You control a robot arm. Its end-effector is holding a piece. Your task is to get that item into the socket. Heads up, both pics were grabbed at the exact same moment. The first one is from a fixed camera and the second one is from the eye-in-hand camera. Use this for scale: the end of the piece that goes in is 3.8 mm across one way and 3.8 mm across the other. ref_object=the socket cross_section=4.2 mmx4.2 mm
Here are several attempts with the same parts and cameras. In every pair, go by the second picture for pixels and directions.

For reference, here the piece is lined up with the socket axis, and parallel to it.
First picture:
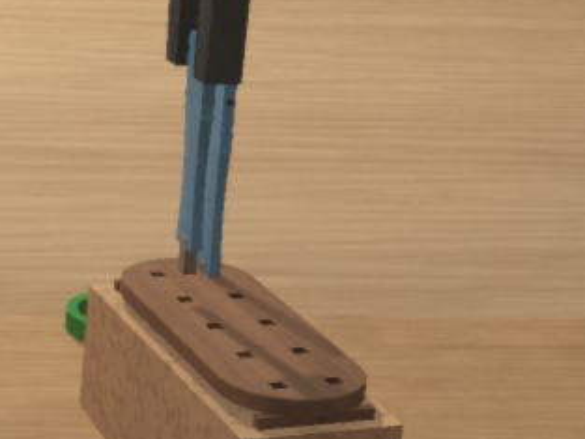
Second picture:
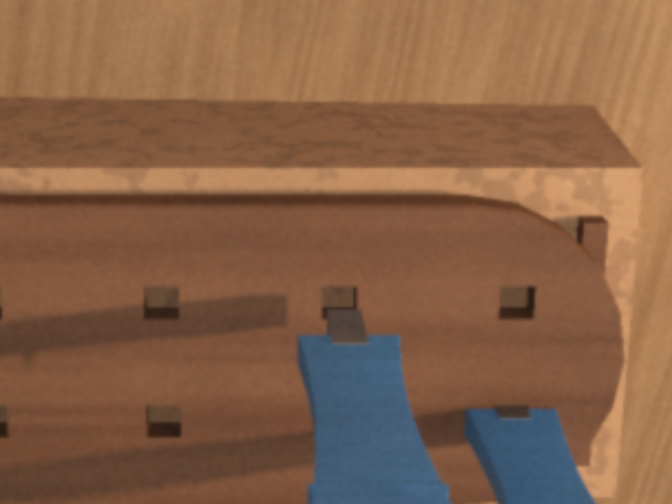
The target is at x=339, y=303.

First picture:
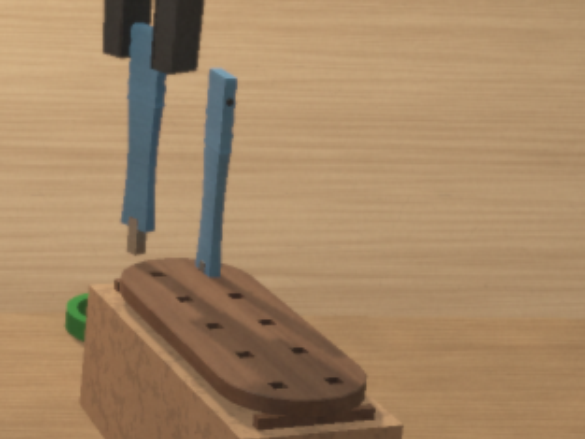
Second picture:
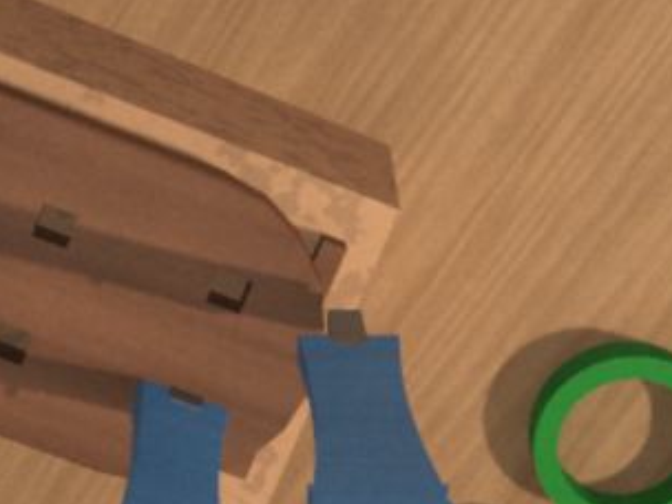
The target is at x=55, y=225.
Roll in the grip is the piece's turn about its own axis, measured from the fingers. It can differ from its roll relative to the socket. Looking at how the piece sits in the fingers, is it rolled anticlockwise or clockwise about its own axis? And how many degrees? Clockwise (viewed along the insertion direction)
0 deg
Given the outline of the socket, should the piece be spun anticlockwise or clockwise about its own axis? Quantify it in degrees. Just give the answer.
clockwise, 22 deg
